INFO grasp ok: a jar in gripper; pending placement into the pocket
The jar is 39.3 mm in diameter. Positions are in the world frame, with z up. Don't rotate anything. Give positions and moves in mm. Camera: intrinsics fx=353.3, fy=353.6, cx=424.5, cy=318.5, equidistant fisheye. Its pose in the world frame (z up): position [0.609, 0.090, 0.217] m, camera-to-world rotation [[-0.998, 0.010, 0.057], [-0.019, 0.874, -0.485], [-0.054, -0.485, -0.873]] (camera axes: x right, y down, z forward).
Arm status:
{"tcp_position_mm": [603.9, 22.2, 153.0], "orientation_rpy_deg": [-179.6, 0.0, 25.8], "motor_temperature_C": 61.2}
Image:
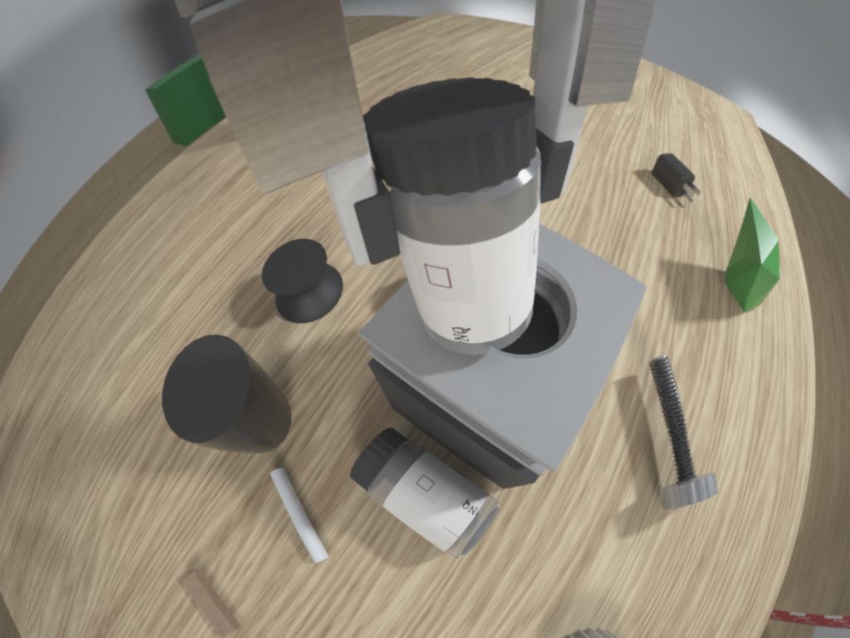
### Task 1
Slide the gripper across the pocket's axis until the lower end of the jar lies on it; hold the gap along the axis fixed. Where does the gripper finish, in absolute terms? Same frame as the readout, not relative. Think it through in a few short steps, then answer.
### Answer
Now at [603.9, 22.2, 153.0]
Move by [-16.4, -4.8, 0.0]
x: 603.9 - 16.4 = 587.5
y: 22.2 - 4.8 = 17.4
z: 153.0 + 0.0 = 153.0
Final answer: [587.5, 17.4, 153.0]
